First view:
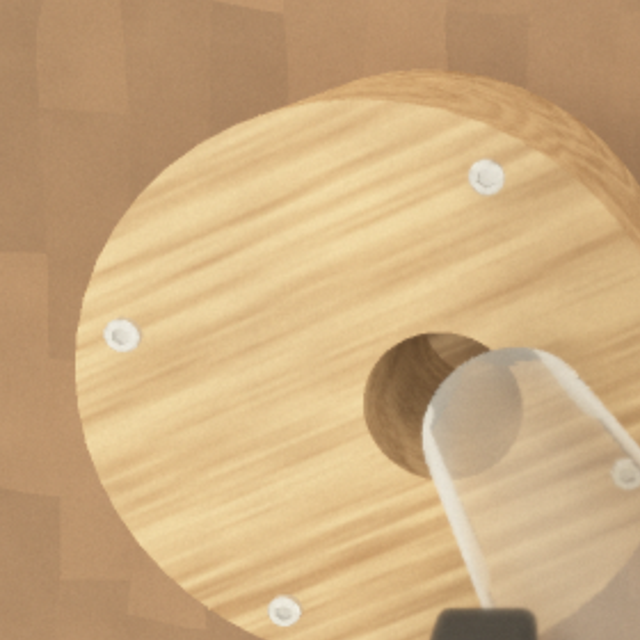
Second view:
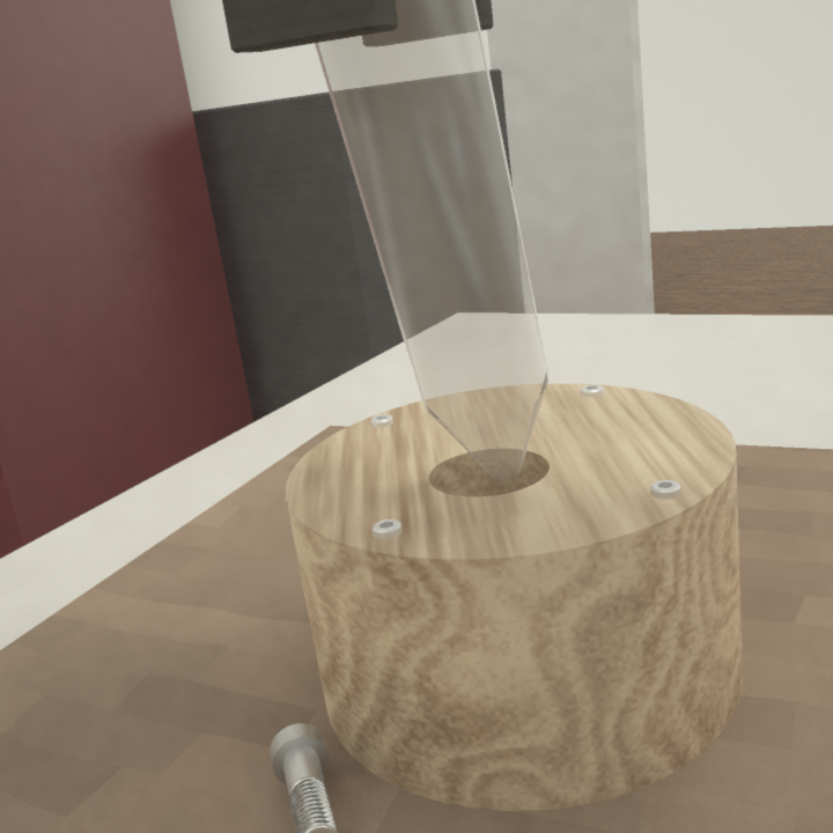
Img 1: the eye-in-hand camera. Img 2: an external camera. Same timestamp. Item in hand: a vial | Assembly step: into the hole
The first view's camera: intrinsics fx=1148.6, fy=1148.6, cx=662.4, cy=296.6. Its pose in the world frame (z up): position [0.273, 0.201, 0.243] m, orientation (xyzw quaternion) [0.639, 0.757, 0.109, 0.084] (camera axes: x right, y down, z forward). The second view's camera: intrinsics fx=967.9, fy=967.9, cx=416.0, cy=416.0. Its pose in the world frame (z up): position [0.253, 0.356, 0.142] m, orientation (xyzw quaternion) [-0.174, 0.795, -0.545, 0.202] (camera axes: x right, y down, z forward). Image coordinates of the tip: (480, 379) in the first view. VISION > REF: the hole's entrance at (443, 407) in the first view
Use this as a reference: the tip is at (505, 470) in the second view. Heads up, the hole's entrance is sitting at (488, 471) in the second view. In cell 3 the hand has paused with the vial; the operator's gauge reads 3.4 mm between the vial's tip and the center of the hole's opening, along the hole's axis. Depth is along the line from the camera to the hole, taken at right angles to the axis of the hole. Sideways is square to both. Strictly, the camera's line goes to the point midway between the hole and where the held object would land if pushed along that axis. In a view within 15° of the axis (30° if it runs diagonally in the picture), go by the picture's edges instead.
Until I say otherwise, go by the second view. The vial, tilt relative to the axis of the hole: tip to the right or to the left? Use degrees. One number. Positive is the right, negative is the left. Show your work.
Tip at (505, 470)
50 mm back along its center line: (456, 270)
If it were straight, that would be at (480, 238)
The difference has a component of 27.1 px to the left
At about 5.23 px/mm, that's 27.1 / 5.23 = 5.2 mm
Its back end leans asin(5.2 / 50) = 6° that way, so its tip points to the right
=> 6
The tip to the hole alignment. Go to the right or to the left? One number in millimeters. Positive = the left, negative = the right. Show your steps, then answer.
Tip at (505, 470), hole at (488, 471)
Gap along the axis ≈ 3.4 mm
Pushed straight in, it lands at (507, 484)
Its miss has a component of 17.2 px to the right
Scale that way ≈ 4.54 px/mm
Offset = 17.2 / 4.54 = 3.8 mm
=> 3.8
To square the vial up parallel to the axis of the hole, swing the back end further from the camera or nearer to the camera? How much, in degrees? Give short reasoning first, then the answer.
If it were straight, the vial would be seen about 67° from end-on
It's seen about 50° from end-on
Its back end leans 67 - 50 = 17° nearer to the camera, so its tip points further from the camera
=> Further, 17°
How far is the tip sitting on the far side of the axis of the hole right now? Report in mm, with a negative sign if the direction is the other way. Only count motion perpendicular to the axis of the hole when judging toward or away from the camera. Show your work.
The second view: tip at (505, 470), hole at (488, 471)
The first view: tip at (480, 379), hole at (443, 407)
Let g be the gap along the axis, d the offset away from the second view's camera, and s the offset to the right in the second view
s ≈ 3.8 mm
In the second view it looks -0.2 mm out along the axis: 0.92 g + 0.38 d = -0.2
In the first view it looks 3.6 mm across the axis (right is positive): -0.71 d - 0.7 s = 3.6
Solving: g = 3.4 mm, d = -8.8 mm
=> -8.8
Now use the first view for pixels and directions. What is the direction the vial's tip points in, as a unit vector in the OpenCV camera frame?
[-0.34, -0.26, 0.91]
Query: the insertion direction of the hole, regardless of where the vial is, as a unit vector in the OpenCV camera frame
[-0.01, -0.27, 0.96]
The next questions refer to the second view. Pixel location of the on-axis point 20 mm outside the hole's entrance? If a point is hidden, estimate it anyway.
(478, 387)
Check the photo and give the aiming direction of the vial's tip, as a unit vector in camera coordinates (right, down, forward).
[0.24, 0.77, 0.59]
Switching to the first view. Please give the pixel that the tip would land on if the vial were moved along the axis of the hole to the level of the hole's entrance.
(482, 372)
